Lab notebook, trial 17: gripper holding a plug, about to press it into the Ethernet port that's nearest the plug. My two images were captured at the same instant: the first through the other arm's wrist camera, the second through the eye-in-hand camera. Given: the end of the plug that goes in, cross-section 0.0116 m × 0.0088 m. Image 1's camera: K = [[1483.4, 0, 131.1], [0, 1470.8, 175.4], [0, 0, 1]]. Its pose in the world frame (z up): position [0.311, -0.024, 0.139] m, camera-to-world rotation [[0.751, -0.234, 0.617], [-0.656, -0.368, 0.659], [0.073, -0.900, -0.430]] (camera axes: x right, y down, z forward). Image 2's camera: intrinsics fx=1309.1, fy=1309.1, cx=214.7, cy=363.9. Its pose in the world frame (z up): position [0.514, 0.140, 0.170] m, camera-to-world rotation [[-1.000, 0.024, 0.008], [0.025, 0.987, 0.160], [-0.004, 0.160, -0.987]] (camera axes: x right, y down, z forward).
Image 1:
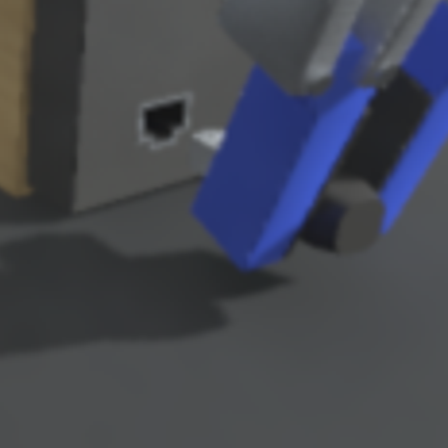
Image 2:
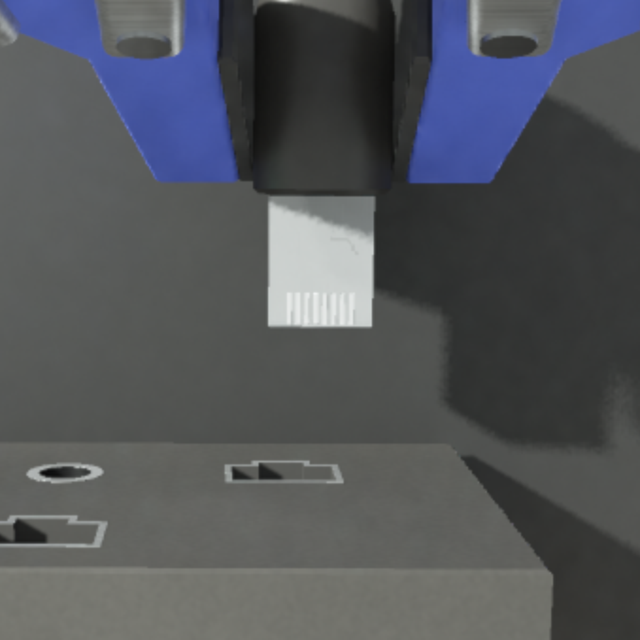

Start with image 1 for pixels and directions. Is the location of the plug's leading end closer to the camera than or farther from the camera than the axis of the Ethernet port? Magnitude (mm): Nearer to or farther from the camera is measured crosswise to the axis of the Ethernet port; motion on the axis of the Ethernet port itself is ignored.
closer, 4 mm
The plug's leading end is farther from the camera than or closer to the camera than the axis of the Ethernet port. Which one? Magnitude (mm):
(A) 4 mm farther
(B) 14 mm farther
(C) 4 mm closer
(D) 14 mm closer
C
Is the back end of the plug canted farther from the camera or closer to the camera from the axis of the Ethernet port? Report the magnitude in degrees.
0.0°
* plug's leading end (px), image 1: [209, 146]
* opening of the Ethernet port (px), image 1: [164, 117]
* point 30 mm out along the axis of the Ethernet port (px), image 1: [266, 171]
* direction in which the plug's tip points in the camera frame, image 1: [-0.64, -0.37, 0.68]
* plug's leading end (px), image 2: [319, 324]
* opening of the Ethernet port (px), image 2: [282, 473]
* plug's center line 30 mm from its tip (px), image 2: [323, 57]
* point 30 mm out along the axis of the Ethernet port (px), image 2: [285, 218]
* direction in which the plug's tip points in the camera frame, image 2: [0.00, 0.99, 0.16]
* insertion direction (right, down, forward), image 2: [0.00, 0.99, 0.16]
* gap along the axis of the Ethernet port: 18 mm
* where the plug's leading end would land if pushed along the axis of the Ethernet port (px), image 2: [317, 476]
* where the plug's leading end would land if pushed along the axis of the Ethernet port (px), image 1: [150, 114]
